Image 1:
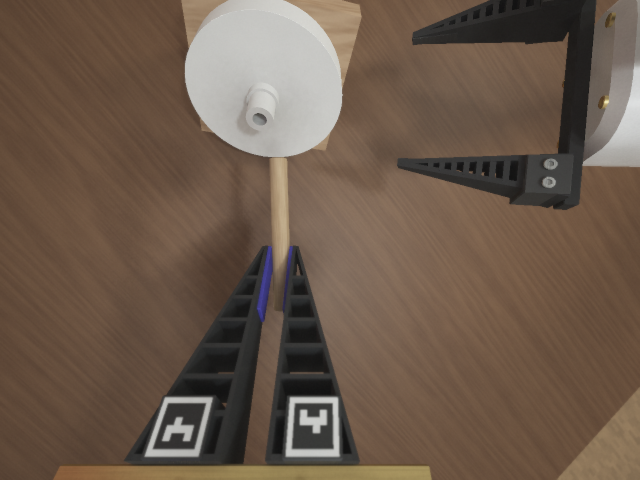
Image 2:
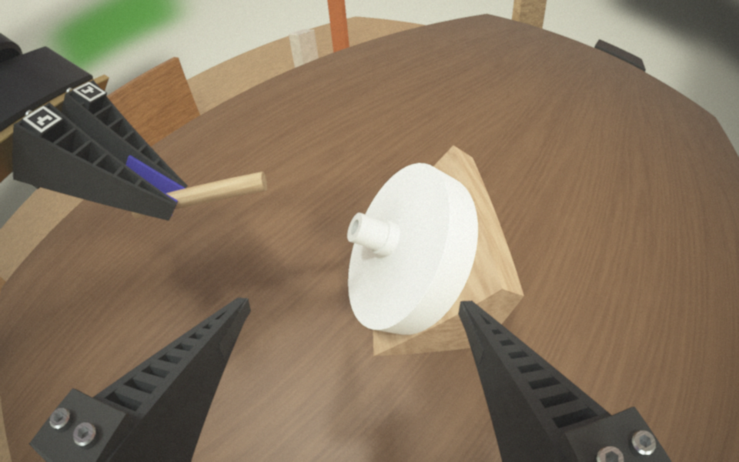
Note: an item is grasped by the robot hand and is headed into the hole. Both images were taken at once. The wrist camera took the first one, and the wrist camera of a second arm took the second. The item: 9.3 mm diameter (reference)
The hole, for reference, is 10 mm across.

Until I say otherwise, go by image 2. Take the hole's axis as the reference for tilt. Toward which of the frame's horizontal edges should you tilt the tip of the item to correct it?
Toward the bottom edge

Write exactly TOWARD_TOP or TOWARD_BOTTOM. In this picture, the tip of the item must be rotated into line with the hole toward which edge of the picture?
TOWARD_BOTTOM

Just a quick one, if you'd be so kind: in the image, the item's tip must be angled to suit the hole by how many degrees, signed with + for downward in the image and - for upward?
+29°

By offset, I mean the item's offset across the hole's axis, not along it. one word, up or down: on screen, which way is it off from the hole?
up

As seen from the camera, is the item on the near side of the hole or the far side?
near

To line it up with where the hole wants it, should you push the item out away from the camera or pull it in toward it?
Push out

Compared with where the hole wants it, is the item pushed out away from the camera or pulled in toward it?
Pulled in

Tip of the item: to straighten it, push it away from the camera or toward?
Away
